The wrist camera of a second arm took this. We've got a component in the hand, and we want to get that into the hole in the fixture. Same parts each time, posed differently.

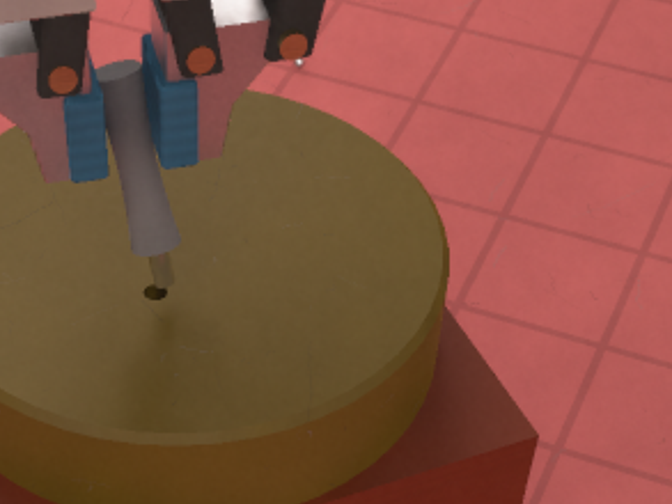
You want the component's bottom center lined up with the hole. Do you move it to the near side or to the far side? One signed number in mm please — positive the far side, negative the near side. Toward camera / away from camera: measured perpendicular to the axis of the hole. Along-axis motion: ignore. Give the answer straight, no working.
1.7
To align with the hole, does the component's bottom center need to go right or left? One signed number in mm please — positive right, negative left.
-1.9
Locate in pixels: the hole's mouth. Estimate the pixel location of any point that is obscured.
(155, 292)
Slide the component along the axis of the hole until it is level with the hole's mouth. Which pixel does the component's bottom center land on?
(166, 298)

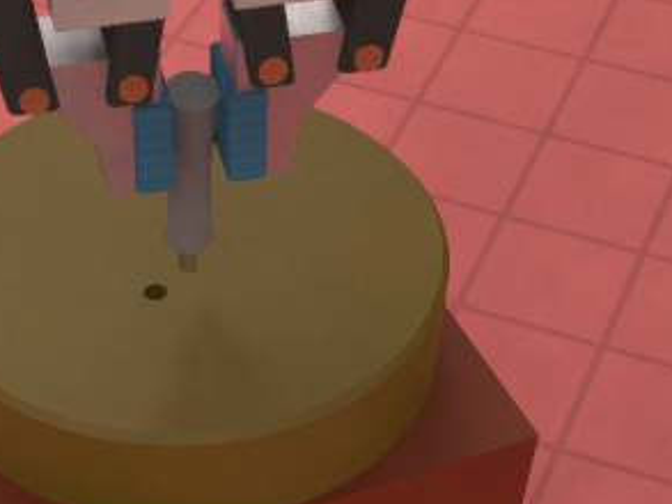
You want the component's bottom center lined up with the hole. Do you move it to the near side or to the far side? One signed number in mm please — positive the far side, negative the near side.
0.4
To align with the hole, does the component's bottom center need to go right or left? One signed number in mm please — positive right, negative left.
-6.2
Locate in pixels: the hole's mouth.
(155, 292)
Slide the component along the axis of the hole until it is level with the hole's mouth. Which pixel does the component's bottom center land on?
(189, 292)

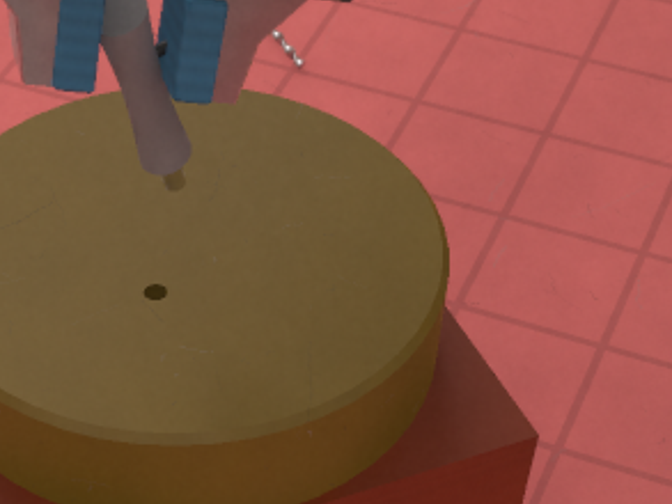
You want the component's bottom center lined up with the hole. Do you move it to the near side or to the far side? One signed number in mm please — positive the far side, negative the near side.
-1.1
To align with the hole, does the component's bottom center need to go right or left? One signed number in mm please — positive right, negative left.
-4.3
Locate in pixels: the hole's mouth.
(155, 292)
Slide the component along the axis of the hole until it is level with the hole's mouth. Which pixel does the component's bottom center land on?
(178, 287)

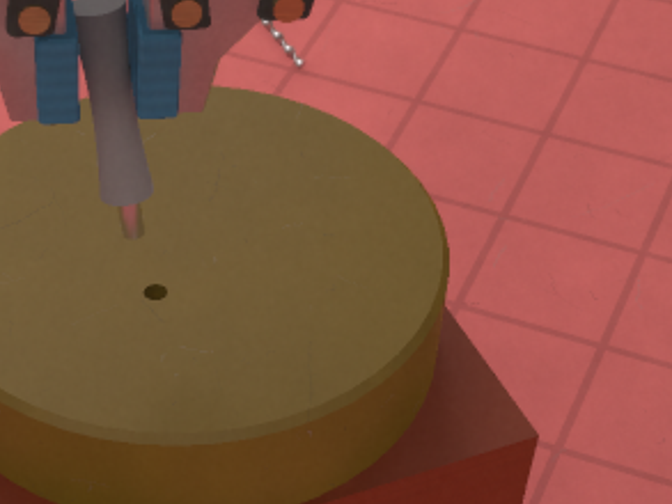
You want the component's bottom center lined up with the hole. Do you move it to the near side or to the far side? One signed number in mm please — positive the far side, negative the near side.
8.2
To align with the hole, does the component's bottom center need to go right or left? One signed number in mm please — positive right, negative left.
3.3
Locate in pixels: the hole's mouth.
(155, 292)
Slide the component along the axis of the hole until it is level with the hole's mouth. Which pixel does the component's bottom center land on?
(139, 323)

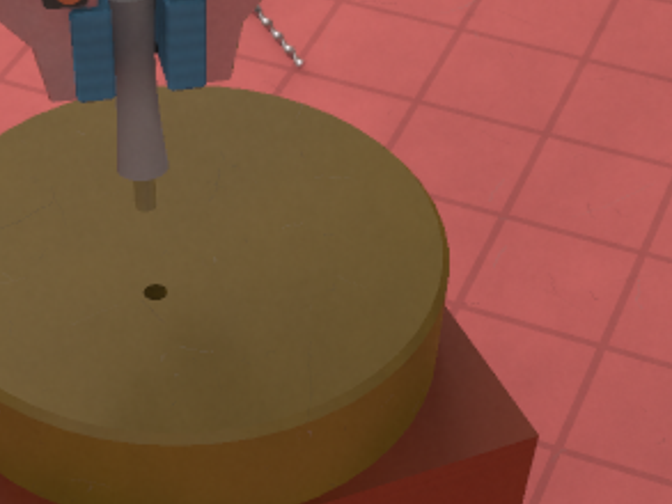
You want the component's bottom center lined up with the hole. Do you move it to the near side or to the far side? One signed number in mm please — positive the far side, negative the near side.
-6.2
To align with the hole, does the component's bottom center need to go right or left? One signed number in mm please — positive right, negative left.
0.9
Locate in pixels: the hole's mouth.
(155, 292)
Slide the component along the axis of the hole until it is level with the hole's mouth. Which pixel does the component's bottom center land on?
(149, 270)

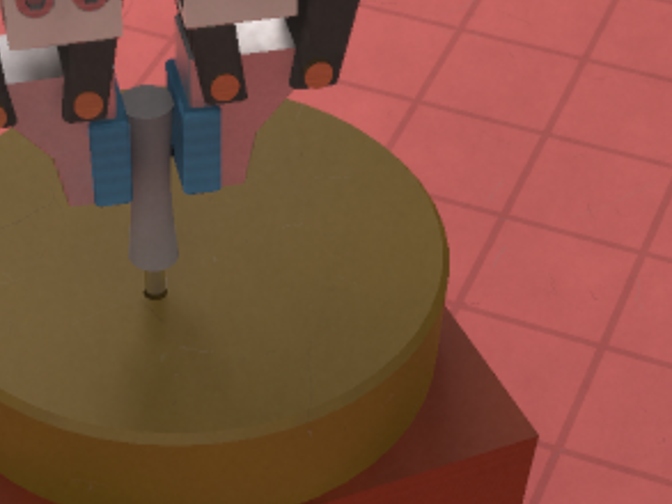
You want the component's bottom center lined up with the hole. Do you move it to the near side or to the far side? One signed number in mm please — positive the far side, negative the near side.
0.0
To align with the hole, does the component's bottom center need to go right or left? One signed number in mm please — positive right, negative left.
0.0
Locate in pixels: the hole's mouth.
(155, 292)
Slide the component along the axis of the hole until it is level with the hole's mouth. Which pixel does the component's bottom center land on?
(155, 292)

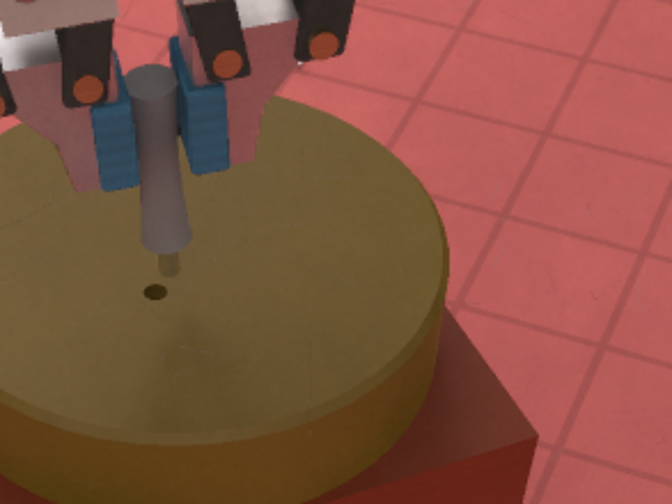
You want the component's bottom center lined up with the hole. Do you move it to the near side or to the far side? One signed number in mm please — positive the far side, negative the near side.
1.6
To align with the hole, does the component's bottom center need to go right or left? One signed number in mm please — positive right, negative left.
-2.8
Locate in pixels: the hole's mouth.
(155, 292)
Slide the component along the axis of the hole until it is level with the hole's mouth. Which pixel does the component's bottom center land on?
(171, 297)

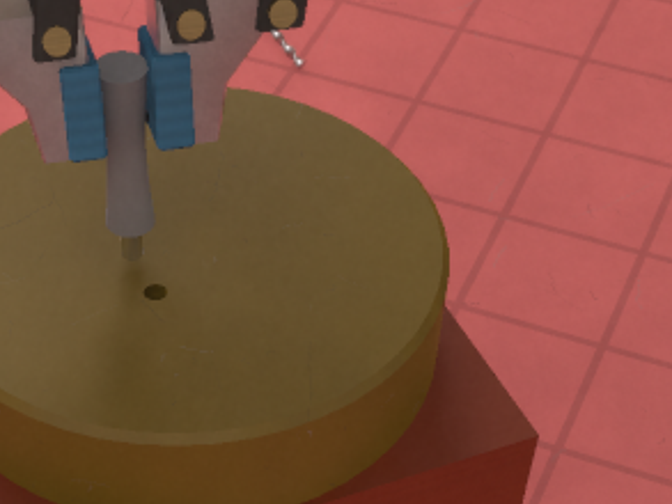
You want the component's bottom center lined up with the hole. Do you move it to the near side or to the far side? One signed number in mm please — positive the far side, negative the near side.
-8.7
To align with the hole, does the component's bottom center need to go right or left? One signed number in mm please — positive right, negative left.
3.9
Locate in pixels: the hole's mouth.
(155, 292)
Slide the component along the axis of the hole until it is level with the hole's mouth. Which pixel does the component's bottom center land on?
(133, 262)
